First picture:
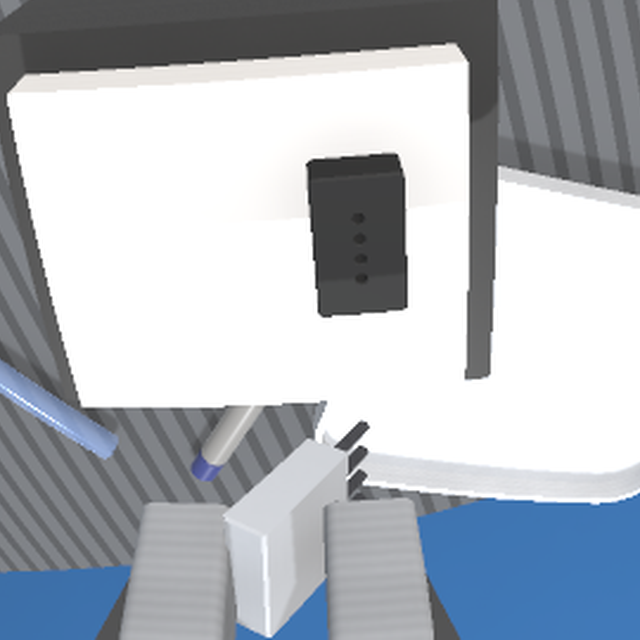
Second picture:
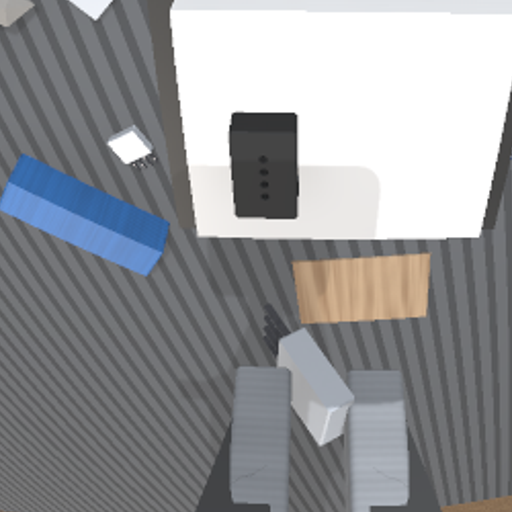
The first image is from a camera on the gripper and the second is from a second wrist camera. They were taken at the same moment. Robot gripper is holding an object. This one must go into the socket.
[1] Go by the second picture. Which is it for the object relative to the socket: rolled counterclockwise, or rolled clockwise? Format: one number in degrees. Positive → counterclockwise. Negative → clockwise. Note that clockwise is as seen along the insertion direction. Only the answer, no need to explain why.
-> -2

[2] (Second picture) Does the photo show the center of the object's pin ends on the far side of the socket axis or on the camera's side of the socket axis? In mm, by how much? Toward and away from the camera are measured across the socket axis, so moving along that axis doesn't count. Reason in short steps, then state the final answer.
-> The second picture: tip at (266,322), socket at (264,178)
The first picture: tip at (362,462), socket at (360,250)
Let g be the gap along the axis, d the offset away from the second picture's camera, and s the offset to the right in the second picture
s ≈ 2.5 mm
In the second picture it looks 23.8 mm out along the axis: 0.66 g + 0.75 d - 0.01 s = 23.8
In the first picture it looks 23.5 mm out along the axis: 0.52 g - 0.84 d - 0.15 s = 23.5
Solving: g = 40.2 mm, d = -3.6 mm
So: Camera's side, 3.6 mm

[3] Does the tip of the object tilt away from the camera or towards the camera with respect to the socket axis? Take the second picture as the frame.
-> Towards

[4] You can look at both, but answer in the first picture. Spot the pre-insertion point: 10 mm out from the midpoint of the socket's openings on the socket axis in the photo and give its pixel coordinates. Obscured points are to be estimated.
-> (365,287)

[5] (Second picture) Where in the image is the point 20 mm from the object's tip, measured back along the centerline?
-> (332,418)

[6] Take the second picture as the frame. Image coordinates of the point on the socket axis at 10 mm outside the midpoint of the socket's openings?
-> (261,211)

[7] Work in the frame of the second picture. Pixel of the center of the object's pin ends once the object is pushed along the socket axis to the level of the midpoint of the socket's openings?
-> (277,167)

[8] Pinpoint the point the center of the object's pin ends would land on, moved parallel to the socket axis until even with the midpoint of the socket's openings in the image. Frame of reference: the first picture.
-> (342,269)
